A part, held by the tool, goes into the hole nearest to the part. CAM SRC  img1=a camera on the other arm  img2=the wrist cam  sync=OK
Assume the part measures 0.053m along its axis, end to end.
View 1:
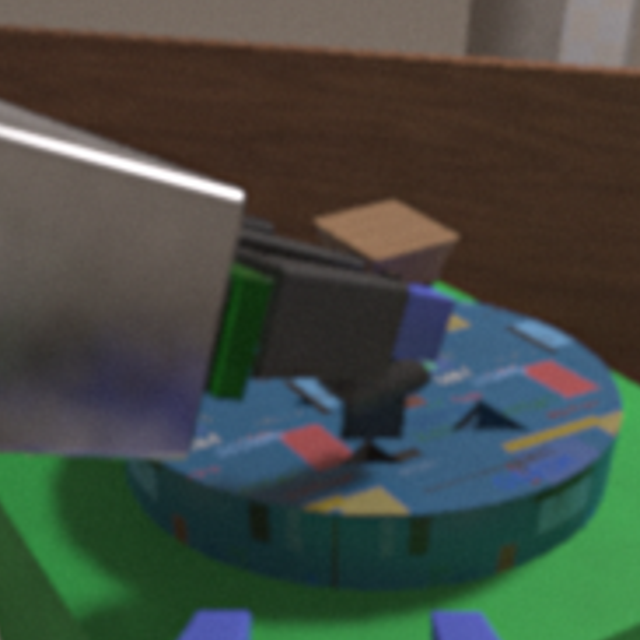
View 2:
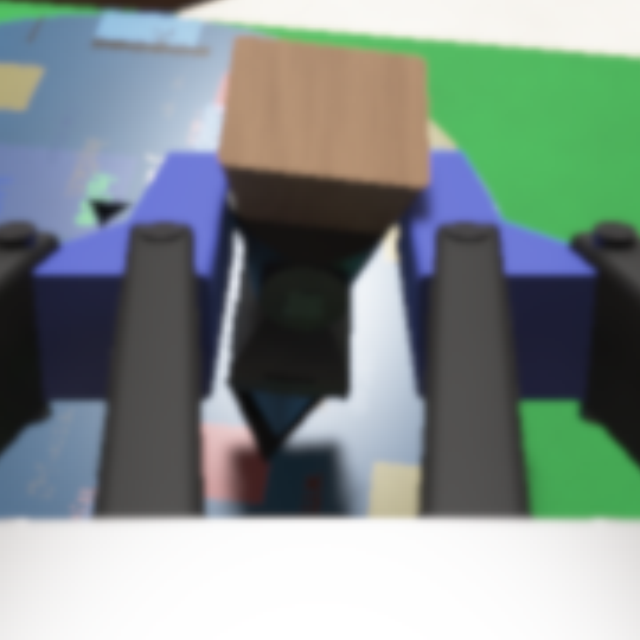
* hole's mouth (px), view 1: (370, 454)
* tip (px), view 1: (369, 430)
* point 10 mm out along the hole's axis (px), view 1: (371, 420)
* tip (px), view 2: (282, 385)
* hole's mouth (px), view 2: (274, 410)
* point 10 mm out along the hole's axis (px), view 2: (274, 367)
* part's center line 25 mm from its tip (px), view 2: (301, 269)
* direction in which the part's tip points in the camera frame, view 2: [-0.12, 0.73, 0.68]
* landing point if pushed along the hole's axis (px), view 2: (282, 420)
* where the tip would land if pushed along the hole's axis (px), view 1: (368, 458)
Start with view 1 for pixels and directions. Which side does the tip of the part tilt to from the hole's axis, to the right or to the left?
left
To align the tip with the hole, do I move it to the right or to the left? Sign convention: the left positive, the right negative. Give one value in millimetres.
-0.6
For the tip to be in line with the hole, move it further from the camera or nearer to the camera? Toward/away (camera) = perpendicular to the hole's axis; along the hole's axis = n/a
further
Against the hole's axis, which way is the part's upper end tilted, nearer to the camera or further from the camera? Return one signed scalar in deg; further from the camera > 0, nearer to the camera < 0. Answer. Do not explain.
-5
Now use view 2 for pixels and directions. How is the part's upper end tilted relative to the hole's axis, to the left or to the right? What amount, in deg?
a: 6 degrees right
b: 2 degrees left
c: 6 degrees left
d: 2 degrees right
a
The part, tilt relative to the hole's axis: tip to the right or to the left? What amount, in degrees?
6 degrees left
